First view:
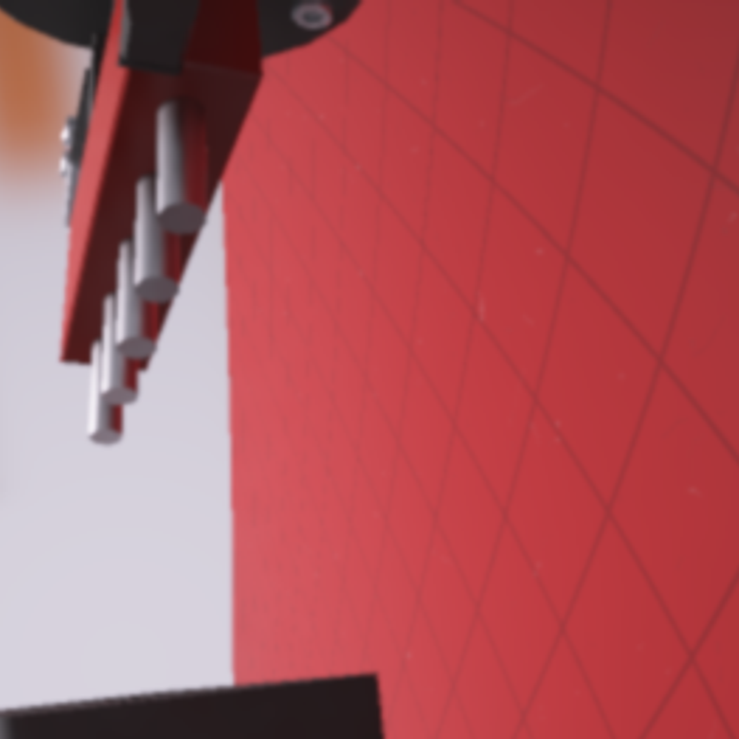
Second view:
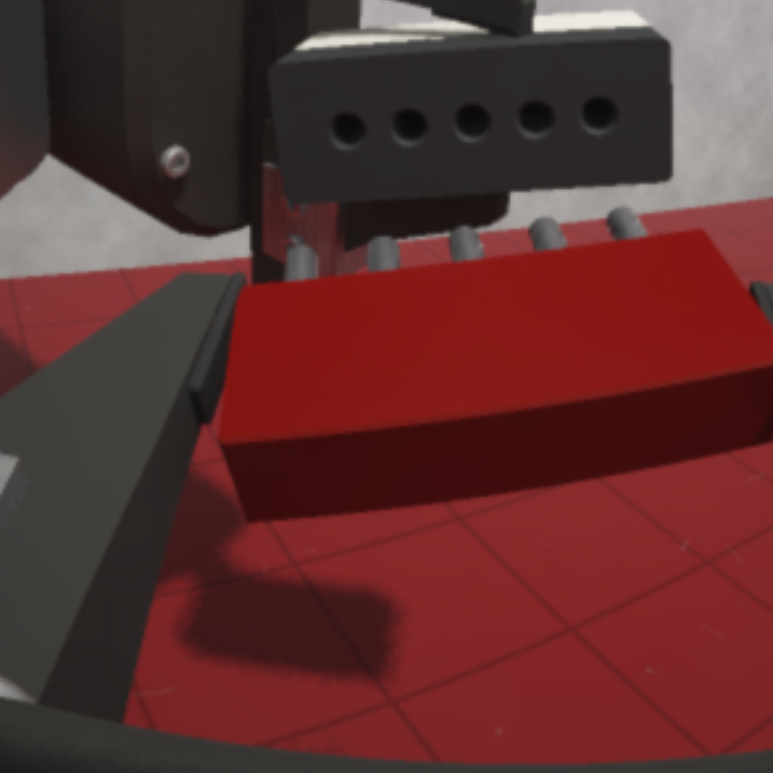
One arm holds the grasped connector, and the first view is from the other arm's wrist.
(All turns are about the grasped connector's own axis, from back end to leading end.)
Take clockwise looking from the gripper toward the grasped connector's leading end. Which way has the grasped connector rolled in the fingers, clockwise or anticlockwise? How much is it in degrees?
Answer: Anticlockwise, 3°
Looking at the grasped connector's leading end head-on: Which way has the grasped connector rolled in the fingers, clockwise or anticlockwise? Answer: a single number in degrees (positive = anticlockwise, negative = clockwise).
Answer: -3
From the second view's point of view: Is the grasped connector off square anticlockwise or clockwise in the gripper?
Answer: Anticlockwise
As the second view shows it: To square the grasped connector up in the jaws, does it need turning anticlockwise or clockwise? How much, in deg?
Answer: Clockwise, 3°
